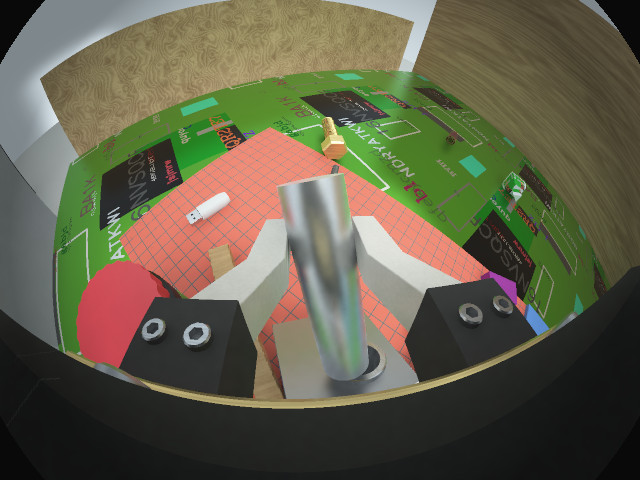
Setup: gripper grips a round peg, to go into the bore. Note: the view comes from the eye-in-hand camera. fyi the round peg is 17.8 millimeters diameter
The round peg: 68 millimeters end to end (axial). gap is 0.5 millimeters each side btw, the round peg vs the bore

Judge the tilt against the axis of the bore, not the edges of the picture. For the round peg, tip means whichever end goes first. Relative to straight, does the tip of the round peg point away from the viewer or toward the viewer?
away
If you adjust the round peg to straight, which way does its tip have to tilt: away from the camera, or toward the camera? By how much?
Toward the camera, 2 degrees
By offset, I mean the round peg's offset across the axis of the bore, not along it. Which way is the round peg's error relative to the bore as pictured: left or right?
Left
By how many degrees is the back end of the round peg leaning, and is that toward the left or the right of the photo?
5°, toward the left.
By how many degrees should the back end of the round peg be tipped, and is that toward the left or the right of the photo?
5°, toward the right.
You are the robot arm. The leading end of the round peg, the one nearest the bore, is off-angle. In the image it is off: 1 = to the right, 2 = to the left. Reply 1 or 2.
1
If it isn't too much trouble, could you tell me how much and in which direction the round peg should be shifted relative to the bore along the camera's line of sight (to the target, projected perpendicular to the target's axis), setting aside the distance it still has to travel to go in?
6.1 mm away from the camera
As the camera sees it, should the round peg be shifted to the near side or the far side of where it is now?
the far side
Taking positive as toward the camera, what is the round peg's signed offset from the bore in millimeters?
+6.1 mm
